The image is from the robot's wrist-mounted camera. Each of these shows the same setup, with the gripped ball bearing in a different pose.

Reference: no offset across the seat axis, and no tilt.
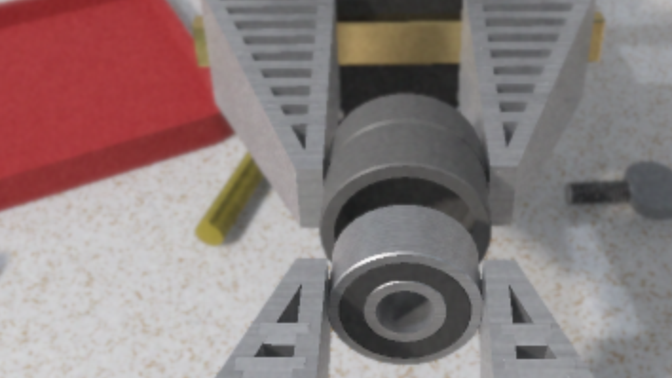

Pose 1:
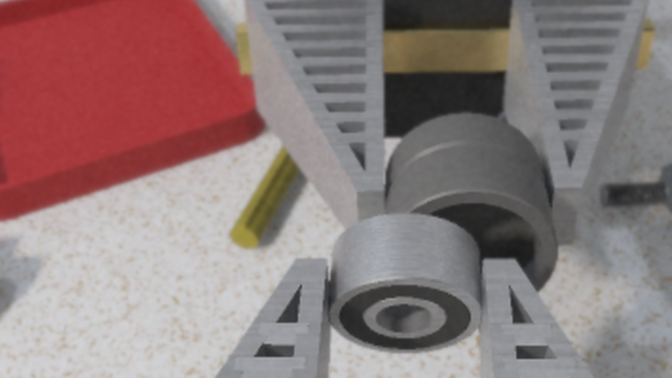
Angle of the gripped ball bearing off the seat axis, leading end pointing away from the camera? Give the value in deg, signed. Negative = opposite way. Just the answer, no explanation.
-14.6

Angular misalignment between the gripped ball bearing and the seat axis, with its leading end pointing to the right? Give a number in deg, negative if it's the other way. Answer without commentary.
1.0

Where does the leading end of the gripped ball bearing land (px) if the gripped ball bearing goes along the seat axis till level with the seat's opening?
(405, 242)

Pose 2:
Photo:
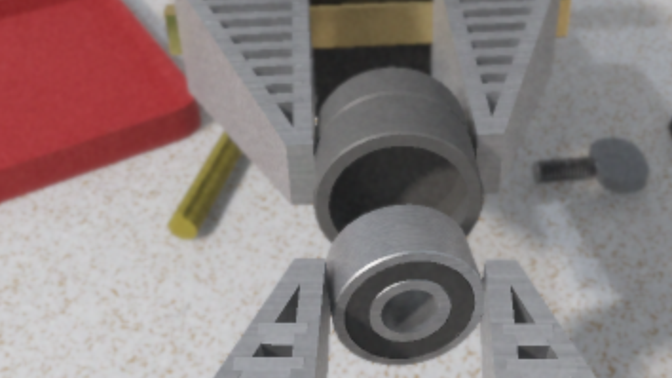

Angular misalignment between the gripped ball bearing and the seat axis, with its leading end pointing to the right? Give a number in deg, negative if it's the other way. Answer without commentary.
-5.8

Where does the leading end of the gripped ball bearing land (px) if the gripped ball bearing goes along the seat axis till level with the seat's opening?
(393, 218)
